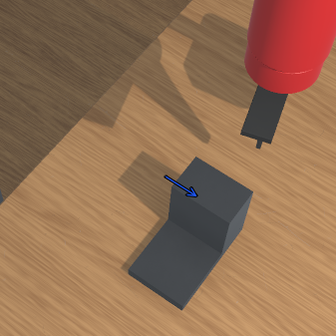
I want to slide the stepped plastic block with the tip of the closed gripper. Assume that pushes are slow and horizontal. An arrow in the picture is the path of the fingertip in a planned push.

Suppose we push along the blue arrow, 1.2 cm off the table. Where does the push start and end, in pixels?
From (165, 176) to (195, 195)

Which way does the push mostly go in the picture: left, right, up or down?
right

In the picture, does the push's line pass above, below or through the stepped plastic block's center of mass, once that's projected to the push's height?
Above it

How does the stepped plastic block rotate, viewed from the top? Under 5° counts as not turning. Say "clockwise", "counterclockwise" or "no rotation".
clockwise
